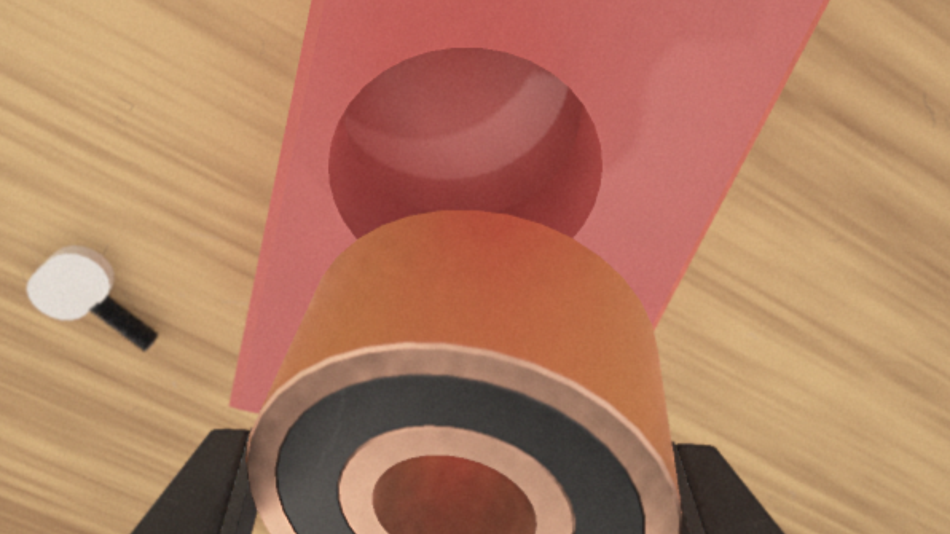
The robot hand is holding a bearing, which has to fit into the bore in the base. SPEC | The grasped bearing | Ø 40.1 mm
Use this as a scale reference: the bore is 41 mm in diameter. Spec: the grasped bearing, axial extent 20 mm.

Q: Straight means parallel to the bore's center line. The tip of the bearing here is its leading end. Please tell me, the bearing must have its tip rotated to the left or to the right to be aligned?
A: To the left.

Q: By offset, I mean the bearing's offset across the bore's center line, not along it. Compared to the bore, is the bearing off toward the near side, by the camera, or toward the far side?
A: Toward the far side, 5 mm.
